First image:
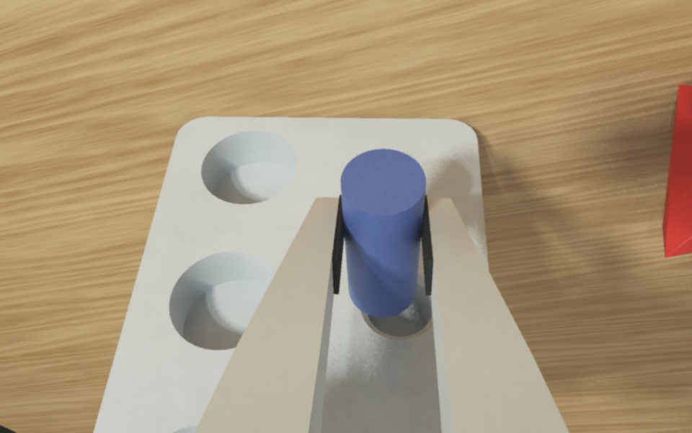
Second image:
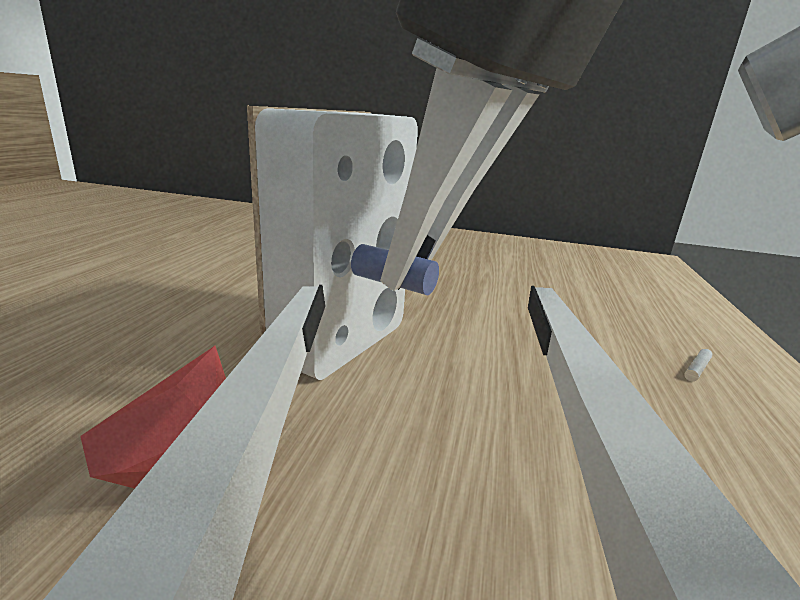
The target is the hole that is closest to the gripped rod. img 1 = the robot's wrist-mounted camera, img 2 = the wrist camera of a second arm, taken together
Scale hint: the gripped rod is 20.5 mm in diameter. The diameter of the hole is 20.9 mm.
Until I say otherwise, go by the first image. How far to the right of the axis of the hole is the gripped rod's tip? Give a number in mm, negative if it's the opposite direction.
-5.4
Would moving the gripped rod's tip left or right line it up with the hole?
Right
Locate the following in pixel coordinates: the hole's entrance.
[399, 303]
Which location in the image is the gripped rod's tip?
[382, 286]
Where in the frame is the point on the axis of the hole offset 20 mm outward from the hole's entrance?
[401, 269]
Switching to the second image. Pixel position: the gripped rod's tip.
[360, 259]
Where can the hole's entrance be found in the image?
[343, 258]
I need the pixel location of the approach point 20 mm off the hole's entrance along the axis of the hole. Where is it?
[369, 265]
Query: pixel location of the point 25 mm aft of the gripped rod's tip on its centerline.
[394, 268]
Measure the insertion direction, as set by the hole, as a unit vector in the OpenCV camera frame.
[-0.86, -0.25, 0.44]
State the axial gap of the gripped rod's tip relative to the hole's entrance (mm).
9.3
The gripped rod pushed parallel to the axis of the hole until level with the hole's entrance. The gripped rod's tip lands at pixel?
[348, 256]
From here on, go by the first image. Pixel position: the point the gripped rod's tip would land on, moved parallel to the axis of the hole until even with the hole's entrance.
[382, 302]
